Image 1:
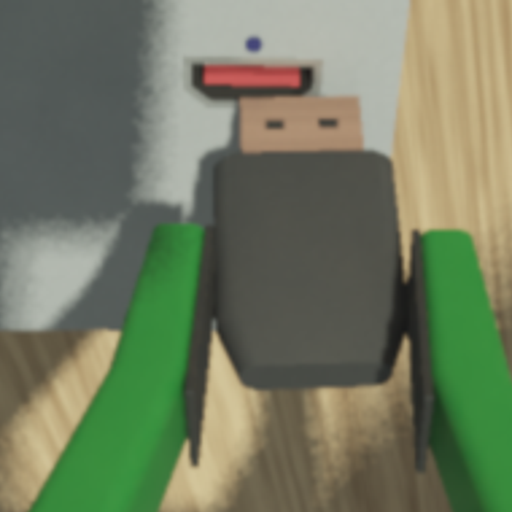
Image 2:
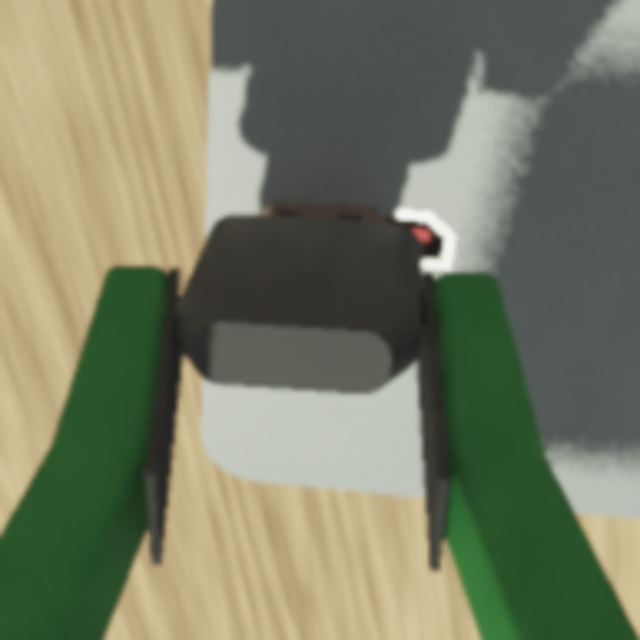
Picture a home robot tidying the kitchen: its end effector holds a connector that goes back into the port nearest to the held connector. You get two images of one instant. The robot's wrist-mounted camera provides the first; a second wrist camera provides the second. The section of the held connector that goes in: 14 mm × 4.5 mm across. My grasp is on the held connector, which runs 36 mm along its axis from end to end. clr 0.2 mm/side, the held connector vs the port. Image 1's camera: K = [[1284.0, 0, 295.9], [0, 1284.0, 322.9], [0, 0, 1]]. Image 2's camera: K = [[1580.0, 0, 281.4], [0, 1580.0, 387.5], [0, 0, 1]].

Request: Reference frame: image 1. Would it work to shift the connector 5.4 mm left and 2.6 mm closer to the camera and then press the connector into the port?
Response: Not yet. Tilt the connector's back end 18 degrees closer to the camera, pivoting on its tip. Roll it 2 degrees clockwise, as seen from its back end. Then make that move, and push it straight in.
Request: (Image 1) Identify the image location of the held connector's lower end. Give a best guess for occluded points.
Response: (299, 107)
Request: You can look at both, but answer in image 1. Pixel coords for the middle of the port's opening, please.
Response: (252, 83)
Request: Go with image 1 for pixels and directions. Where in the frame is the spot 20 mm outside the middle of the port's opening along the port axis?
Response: (255, 181)
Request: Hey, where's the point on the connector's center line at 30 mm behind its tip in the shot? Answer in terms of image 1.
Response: (312, 325)
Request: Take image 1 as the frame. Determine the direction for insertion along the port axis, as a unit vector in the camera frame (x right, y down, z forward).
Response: [-0.04, -0.66, 0.75]
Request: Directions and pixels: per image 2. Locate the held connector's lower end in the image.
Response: (321, 224)
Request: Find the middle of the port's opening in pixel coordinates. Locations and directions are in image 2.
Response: (375, 235)
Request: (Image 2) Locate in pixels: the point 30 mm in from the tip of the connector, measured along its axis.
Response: (297, 331)
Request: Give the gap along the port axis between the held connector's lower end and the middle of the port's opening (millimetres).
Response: 1.9 mm
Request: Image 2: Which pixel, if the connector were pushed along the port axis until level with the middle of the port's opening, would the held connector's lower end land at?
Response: (322, 213)
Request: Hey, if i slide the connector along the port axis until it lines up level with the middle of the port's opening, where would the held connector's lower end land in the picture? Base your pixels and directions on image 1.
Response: (298, 99)
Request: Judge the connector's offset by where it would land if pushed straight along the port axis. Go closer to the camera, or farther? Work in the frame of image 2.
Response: Farther.
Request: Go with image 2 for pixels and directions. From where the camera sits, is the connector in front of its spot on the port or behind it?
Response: in front
